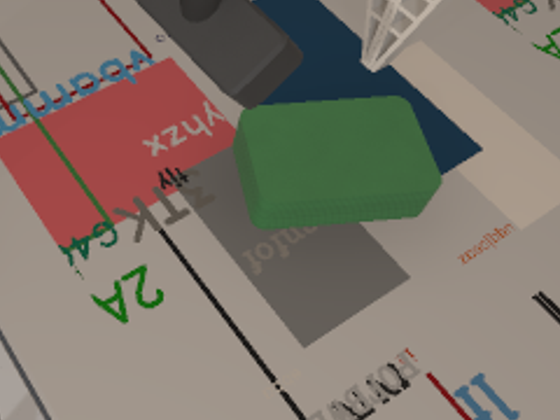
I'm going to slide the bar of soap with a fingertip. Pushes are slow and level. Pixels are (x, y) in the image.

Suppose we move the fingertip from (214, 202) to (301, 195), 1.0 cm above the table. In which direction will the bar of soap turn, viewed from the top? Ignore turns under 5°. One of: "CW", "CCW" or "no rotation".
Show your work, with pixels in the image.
In the image, it goes mostly right.
The center of mass is at (331, 161).
The push's line passes below the center of mass.
Pushing right, below the center of mass, turns it counterclockwise.
Answer: CCW
